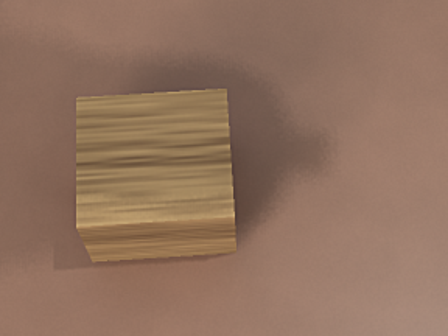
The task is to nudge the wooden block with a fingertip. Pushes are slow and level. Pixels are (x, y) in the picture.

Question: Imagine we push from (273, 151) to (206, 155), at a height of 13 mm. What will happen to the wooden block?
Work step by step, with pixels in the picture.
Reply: In the picture, it goes mostly left.
The center of mass is at (158, 176). Projected to the push's height, it's at (159, 183).
The push's line passes above the center of mass.
Pushing left, above the center of mass, turns it counterclockwise.
Answer: It slides, and turns counterclockwise by about 10° (seen from above).
